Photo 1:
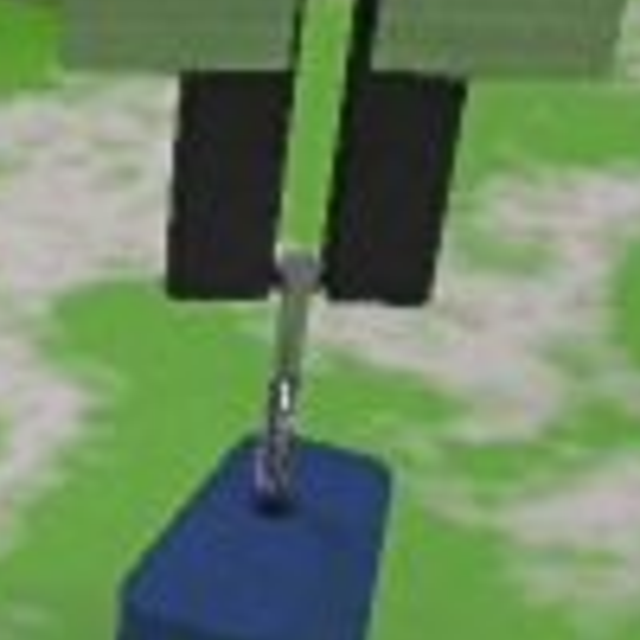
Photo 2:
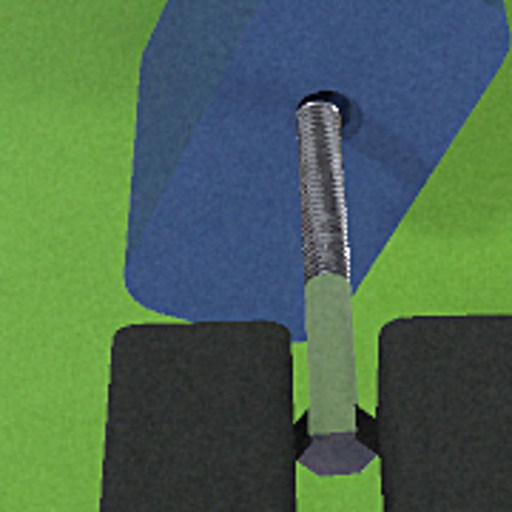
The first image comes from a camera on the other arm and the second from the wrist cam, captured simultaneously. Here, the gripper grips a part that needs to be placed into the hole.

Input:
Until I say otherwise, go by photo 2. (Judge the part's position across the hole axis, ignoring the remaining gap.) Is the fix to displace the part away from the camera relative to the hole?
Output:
Yes
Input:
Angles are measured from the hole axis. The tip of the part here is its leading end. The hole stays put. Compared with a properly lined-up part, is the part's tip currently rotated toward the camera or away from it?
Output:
The tip is rotated 8° toward the camera.
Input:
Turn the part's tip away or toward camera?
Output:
away
